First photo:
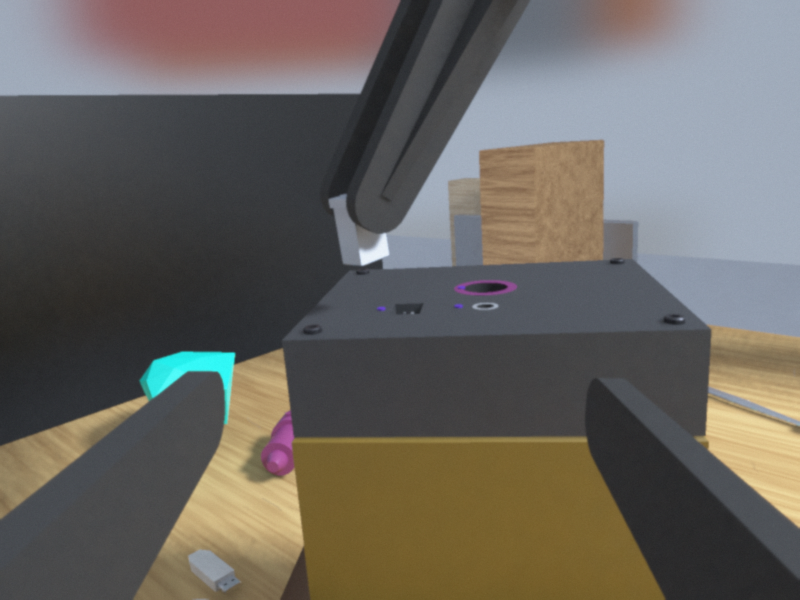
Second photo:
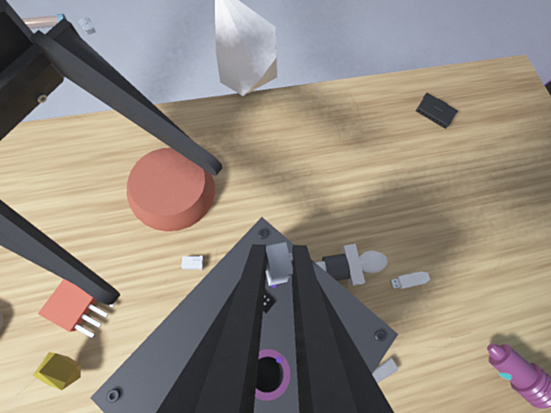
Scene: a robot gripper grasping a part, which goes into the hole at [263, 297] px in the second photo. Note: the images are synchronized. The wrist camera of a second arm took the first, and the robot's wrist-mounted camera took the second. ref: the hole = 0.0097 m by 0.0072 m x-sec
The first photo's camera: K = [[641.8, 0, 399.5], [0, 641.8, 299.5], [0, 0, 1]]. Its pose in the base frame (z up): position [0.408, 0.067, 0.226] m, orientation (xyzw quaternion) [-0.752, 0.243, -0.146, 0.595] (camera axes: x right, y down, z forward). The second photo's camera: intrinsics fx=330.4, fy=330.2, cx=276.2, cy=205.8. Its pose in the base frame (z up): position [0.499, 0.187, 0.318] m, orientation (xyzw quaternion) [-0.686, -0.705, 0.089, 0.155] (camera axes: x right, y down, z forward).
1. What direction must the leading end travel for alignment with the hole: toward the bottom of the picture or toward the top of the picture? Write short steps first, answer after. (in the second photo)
Leading end at (275, 271), hole at (263, 297)
Gap along the axis ≈ 13.0 mm
Pushed straight in, it lands at (272, 276)
Its miss has a component of 21.4 px toward the top of the picture
Scale that way ≈ 2.59 px/mm
Offset = 21.4 / 2.59 = 8.3 mm
Answer: Down

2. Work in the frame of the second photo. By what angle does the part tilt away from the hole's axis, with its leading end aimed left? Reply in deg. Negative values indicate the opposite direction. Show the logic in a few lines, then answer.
Leading end at (275, 271)
10 mm back along its center line: (277, 264)
If it were straight, that would be at (277, 267)
The difference has a component of 0.1 px left
At about 2.97 px/mm, that's 0.1 / 2.97 = 0.0 mm
Its top leans asin(0.0 / 10) = 0° that way
Answer: 0

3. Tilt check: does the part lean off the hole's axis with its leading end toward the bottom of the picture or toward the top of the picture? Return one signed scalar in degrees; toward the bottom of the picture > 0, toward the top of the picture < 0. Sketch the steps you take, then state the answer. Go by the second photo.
Leading end at (275, 271)
10 mm back along its center line: (277, 264)
If it were straight, that would be at (277, 267)
The difference has a component of 2.8 px toward the top of the picture
At about 2.99 px/mm, that's 2.8 / 2.99 = 0.9 mm
Its top leans asin(0.9 / 10) = 5° that way, so its leading end points toward the bottom of the picture
Answer: 5

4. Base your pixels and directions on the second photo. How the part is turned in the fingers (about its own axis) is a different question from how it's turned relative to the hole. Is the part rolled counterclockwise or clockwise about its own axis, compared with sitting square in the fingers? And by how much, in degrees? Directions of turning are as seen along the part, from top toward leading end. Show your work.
Across its leading end, its midline runs from (266, 273) to (283, 269)
Square in the fingers, that would run from (266, 271) to (284, 272)
So it's rolled about 15° counterclockwise
Answer: 15 degrees counterclockwise

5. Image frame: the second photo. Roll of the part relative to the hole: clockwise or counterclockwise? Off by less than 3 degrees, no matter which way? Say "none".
Clockwise

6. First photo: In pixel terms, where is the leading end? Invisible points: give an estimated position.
(366, 260)

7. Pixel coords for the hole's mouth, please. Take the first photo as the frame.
(407, 308)

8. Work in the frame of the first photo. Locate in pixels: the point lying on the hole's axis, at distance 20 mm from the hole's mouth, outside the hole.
(401, 227)

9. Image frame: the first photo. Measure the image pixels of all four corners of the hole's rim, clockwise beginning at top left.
(395, 304), (423, 303), (419, 313), (389, 314)

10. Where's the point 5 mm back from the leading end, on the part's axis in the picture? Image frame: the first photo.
(363, 239)

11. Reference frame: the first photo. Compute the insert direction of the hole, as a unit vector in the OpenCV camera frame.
[0.07, 0.97, 0.25]

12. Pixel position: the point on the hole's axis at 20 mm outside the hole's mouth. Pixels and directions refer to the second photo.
(266, 293)

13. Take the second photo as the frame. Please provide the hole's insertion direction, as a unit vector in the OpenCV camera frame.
[-0.10, 0.34, 0.94]

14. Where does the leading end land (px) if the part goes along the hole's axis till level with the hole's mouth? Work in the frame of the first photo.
(370, 312)

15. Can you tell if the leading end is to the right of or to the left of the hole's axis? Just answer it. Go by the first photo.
Left

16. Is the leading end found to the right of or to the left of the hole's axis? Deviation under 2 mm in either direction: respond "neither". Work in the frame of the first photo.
Left
